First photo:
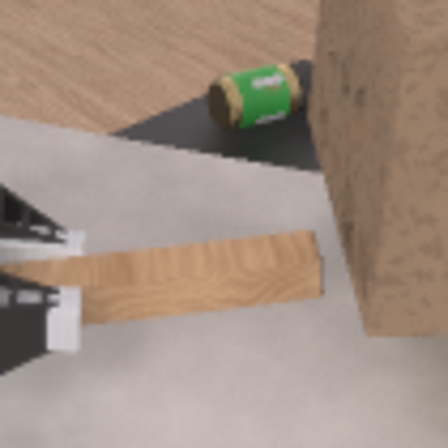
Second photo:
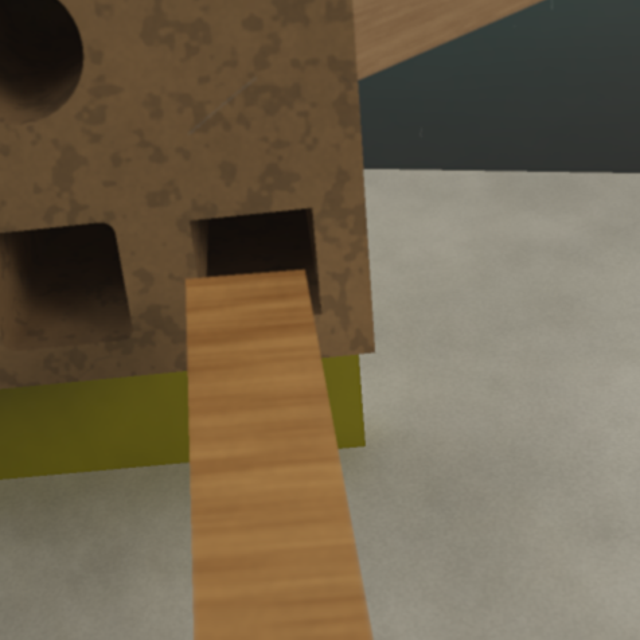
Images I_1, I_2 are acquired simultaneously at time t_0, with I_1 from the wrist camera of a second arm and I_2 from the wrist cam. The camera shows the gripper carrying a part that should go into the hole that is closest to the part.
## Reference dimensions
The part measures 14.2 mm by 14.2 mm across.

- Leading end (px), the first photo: (318, 263)
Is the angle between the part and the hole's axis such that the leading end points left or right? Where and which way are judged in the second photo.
Left
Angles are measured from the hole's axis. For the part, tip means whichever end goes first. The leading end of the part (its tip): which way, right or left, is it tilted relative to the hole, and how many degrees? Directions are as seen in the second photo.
Left, 2°
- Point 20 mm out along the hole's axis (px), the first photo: (294, 266)
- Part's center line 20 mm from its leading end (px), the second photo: (259, 430)
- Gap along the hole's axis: 12.8 mm
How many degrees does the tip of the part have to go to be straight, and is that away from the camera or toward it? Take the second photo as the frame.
7°, away from the camera
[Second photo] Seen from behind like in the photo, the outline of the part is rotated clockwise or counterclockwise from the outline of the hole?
clockwise
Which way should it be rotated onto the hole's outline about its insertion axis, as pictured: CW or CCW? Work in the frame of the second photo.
CCW
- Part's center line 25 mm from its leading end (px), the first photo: (233, 273)
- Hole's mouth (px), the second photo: (257, 268)
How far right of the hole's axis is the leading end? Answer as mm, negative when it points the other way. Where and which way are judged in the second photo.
-1.4
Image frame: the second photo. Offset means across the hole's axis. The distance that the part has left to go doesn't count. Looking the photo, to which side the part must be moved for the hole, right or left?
Right
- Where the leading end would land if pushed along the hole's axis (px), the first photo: (362, 262)
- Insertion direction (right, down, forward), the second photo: [0.01, -0.44, 0.90]
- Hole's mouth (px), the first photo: (363, 265)
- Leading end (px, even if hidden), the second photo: (247, 317)
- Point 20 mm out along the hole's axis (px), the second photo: (261, 348)
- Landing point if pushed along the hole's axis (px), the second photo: (246, 268)
